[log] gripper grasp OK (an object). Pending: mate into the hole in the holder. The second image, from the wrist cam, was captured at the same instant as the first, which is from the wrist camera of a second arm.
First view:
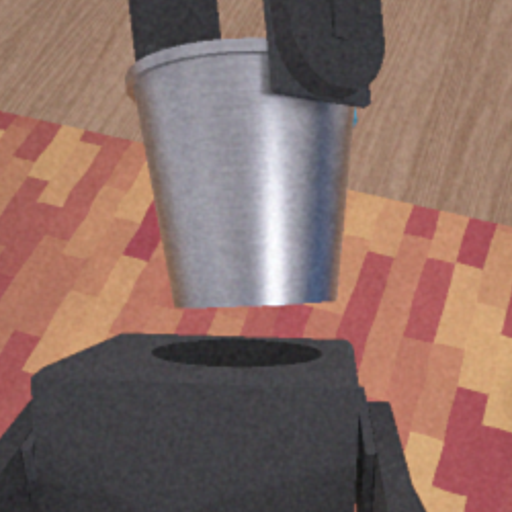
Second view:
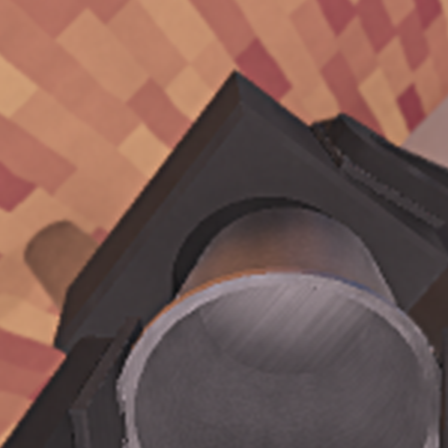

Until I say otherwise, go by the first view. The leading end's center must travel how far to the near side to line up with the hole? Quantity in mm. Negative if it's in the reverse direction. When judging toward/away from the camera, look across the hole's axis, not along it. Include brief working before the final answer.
The first view: leading end at (255, 304), hole at (237, 351)
The second view: leading end at (288, 295), hole at (269, 287)
Let g be the gap along the axis, d the offset away from the first view's camera, and s the offset to the right in the first view
s ≈ 3.8 mm
In the first view it looks 10.0 mm out along the axis: 0.99 g + 0.16 d = 10.0
In the second view it looks 3.1 mm across the axis (right is positive): -0.78 d + 0.63 s = 3.1
Solving: g = 10.2 mm, d = -0.9 mm
So: -0.9
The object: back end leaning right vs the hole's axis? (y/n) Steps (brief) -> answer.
Leading end at (255, 304)
30 mm back along its center line: (249, 156)
If it were straight, that would be at (257, 154)
The difference has a component of 8.5 px left
At about 4.94 px/mm, that's 8.5 / 4.94 = 1.7 mm
Its back end leans asin(1.7 / 30) = 3° that way, so its leading end points right
So: No
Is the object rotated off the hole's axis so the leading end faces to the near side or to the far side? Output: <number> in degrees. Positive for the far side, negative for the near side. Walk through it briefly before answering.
If it were straight, the object would be seen about 85° from end-on
It's seen about 89° from end-on
Its back end leans 89 - 85 = 4° to the far side, so its leading end points to the near side
So: -4
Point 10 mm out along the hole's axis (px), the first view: (238, 304)
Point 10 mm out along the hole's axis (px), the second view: (272, 309)
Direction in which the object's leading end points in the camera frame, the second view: [-0.10, -0.44, 0.89]
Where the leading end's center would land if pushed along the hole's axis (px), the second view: (283, 274)
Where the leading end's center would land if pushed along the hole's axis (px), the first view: (255, 352)
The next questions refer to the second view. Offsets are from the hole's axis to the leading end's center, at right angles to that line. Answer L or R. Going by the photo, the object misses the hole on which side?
R
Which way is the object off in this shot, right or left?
It's off to the right.
